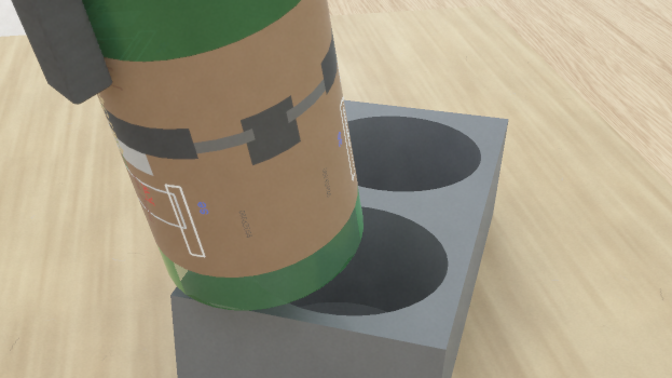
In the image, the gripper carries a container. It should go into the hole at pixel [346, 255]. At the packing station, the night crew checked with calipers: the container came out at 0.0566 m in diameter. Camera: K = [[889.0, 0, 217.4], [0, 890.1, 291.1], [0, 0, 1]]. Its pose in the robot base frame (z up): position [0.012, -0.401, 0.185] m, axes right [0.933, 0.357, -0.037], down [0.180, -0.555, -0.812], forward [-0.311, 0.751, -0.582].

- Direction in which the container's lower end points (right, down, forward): [0.24, 0.67, 0.70]
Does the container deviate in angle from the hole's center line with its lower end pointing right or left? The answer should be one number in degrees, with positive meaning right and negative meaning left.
10.5
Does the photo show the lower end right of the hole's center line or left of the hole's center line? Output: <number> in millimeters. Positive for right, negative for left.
-24
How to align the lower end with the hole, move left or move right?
Right
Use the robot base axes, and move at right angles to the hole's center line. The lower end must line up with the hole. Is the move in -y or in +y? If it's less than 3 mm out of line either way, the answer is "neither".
+y
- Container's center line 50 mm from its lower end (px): x=221, y=91
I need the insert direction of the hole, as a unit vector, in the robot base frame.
[0.00, 0.00, -1.00]
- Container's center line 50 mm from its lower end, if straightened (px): x=261, y=69
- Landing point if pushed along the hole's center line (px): x=263, y=270
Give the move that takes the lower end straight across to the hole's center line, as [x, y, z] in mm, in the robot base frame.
[20.7, 14.6, 0.0]
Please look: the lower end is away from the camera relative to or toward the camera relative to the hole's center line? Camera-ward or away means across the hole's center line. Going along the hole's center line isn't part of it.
Toward
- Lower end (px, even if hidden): x=263, y=239
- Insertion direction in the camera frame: [0.04, 0.81, 0.58]
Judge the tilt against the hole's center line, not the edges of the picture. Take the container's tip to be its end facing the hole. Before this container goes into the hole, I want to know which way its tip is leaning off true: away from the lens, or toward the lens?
Away from the lens
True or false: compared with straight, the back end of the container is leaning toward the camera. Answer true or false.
true
